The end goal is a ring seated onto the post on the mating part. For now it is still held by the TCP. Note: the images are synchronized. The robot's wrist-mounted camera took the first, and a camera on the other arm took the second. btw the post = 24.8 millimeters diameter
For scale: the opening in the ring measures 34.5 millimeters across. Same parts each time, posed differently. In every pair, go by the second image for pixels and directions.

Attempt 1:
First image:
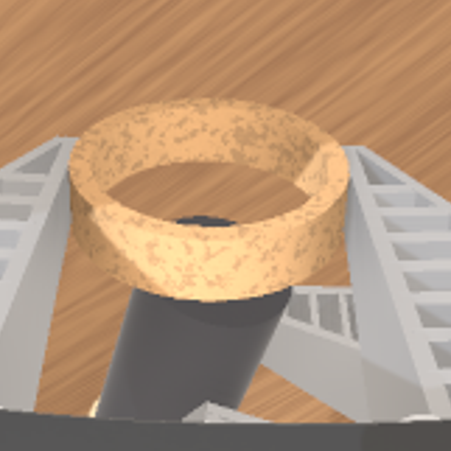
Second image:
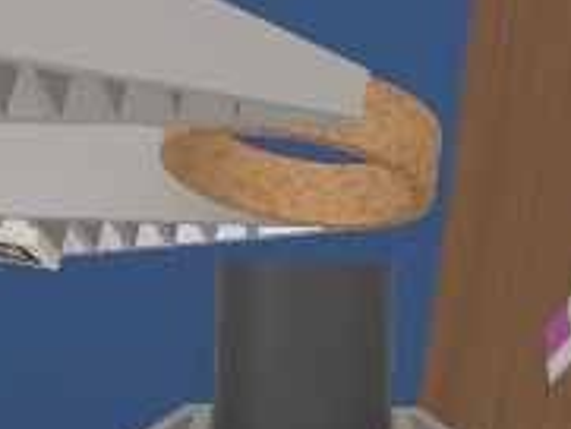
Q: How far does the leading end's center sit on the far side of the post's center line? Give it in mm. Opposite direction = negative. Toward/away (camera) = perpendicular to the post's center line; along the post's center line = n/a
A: 4.9
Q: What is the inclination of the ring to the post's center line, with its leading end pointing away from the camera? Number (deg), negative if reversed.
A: -13
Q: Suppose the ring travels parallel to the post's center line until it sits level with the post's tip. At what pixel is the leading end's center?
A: (293, 266)

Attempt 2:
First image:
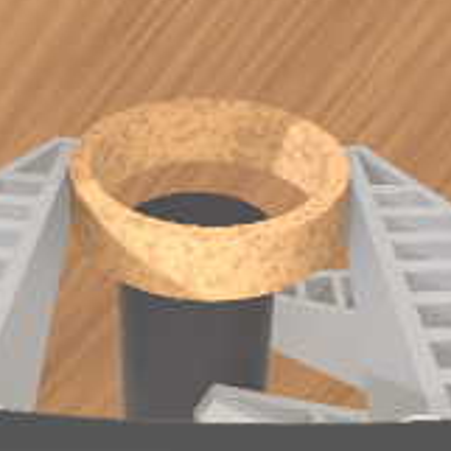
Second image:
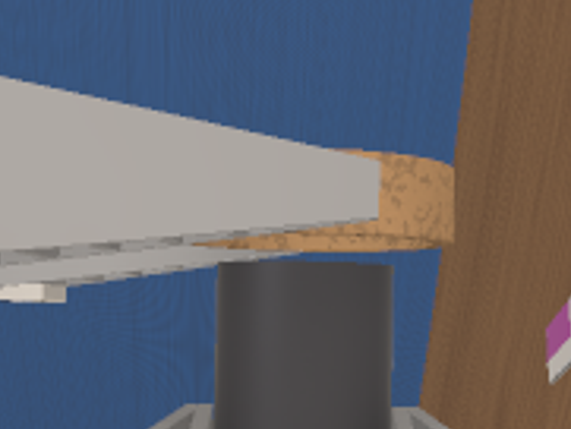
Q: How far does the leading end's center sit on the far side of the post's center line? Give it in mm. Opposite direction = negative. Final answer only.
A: -1.4
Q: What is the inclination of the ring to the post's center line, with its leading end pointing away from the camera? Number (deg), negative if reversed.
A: 0
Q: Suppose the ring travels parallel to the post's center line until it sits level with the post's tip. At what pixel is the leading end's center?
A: (307, 264)

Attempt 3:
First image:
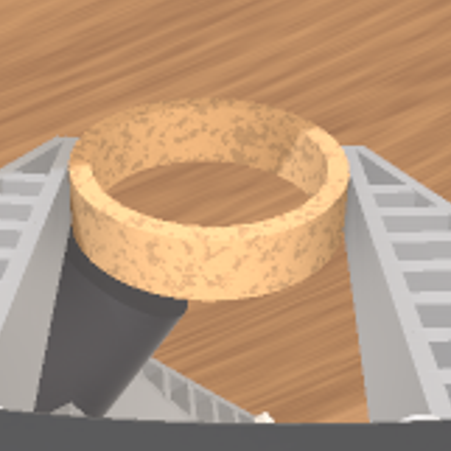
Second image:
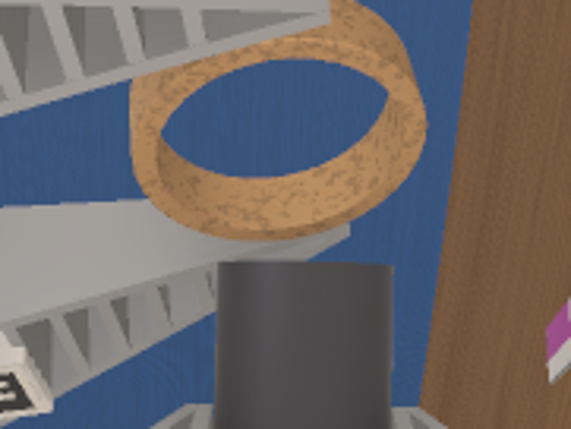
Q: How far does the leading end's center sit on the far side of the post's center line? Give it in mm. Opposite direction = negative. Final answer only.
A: -5.5
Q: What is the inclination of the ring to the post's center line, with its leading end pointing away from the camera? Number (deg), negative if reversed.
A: -33
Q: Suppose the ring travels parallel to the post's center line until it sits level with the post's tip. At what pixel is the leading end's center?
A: (279, 262)

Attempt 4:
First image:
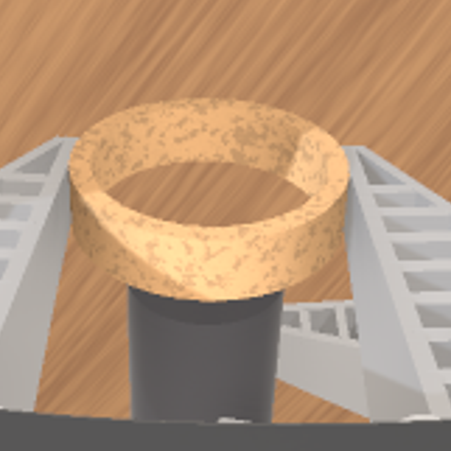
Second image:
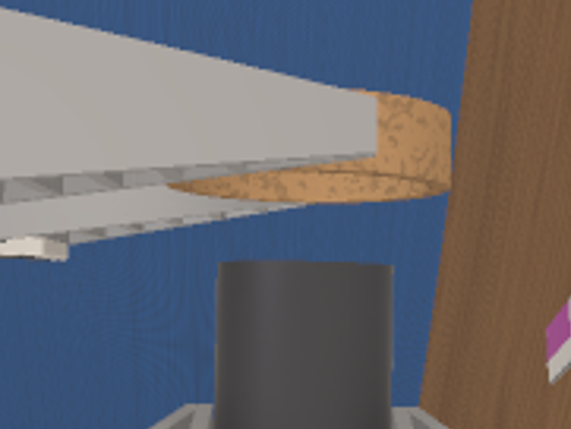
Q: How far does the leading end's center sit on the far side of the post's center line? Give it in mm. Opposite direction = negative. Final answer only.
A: 0.0
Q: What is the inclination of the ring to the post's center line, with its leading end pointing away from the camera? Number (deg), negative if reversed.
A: 0
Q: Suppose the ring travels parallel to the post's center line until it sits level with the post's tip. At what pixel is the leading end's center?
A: (305, 265)

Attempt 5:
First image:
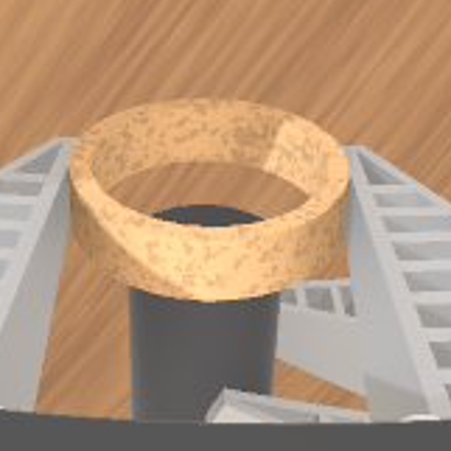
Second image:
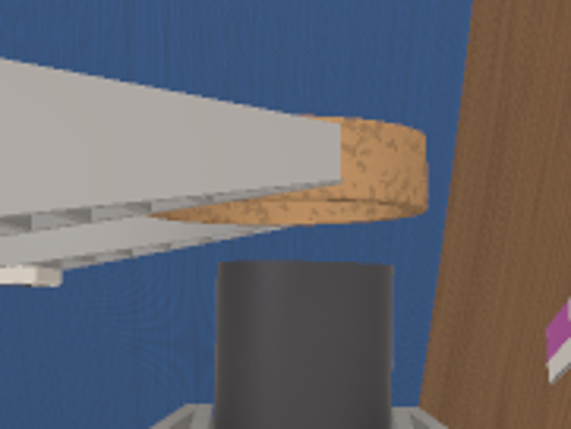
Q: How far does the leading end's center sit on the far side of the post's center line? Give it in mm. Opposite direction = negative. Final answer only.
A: 0.0
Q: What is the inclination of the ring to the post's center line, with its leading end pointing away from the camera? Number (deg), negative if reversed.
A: 0
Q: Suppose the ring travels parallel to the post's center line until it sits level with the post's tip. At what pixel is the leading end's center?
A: (281, 264)
